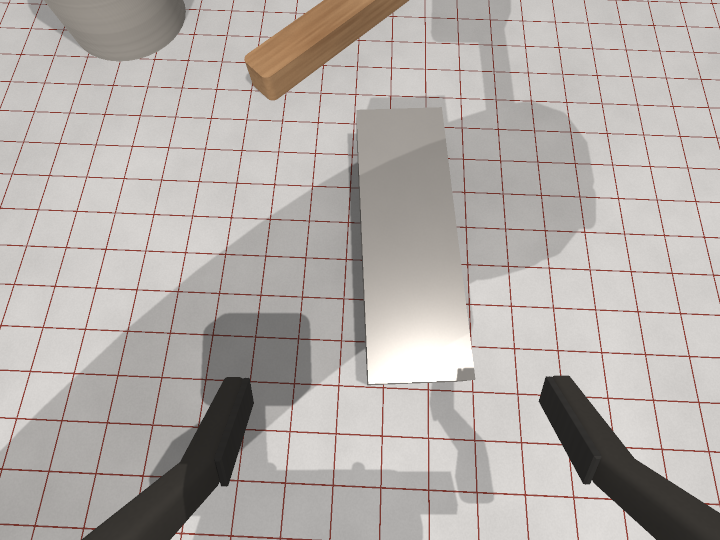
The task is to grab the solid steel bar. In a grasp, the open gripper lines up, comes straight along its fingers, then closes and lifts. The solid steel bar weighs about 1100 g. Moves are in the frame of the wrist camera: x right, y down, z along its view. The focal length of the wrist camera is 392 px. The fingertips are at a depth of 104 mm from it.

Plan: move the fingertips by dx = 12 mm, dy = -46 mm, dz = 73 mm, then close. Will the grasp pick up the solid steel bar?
Yes.
